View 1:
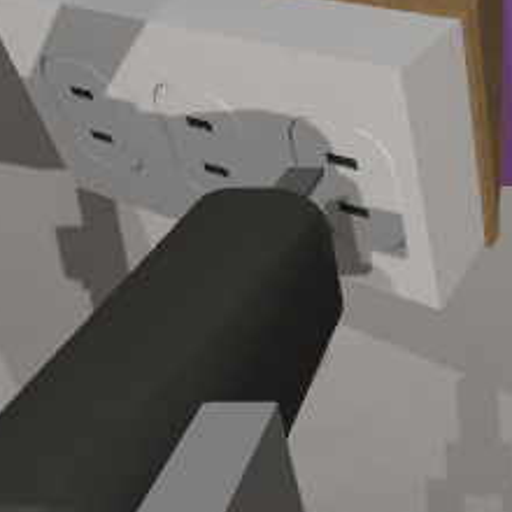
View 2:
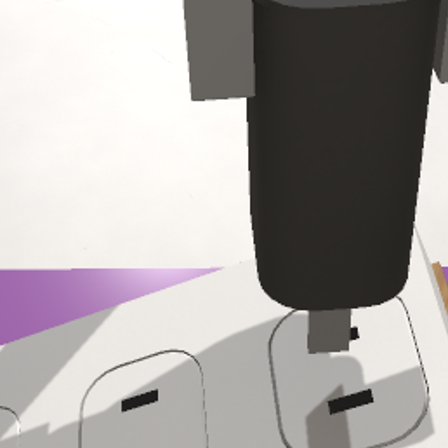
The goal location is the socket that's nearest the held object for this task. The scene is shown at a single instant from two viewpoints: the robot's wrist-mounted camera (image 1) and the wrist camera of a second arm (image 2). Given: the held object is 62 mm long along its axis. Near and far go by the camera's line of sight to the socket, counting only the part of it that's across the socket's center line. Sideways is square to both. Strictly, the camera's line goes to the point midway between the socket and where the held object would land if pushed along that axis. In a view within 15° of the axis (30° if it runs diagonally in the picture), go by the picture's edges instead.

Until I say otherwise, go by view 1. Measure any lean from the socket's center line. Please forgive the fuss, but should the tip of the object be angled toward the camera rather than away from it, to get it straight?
Yes
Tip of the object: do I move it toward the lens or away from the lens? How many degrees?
Toward the lens, 19°
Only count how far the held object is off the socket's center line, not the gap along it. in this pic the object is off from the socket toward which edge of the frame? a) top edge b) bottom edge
a
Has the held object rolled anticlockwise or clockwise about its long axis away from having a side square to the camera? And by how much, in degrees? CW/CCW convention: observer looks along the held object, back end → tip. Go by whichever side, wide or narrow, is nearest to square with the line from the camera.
anticlockwise, 35°
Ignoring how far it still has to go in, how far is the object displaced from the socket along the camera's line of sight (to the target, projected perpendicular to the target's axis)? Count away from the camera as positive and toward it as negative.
-2.8 mm
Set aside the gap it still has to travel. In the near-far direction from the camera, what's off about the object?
It's too near the camera.
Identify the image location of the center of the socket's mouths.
(347, 186)
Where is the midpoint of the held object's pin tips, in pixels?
(312, 198)
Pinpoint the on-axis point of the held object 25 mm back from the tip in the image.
(246, 301)
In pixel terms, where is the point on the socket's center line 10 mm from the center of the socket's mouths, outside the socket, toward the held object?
(312, 220)
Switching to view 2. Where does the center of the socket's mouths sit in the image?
(343, 369)
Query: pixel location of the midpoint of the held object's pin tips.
(322, 321)
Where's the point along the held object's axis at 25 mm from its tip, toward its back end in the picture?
(326, 200)
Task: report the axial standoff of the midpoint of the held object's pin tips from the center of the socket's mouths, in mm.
8.7 mm
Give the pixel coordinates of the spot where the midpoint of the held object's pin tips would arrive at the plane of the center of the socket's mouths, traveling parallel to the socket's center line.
(338, 349)
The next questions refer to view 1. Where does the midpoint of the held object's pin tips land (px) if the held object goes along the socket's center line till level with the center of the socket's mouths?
(343, 170)
